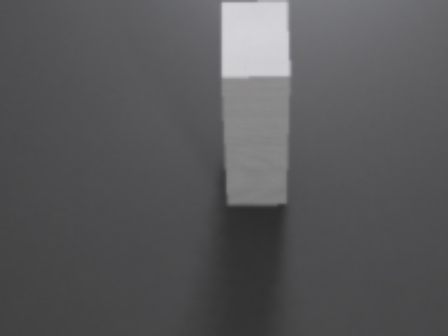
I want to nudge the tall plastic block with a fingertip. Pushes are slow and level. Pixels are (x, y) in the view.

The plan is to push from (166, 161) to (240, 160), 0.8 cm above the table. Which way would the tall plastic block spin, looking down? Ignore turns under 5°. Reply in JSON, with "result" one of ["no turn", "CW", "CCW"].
{"result": "no turn"}

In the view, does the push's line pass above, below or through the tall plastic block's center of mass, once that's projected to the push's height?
Through it

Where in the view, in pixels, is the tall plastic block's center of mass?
(255, 108)

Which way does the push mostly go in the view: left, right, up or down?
right
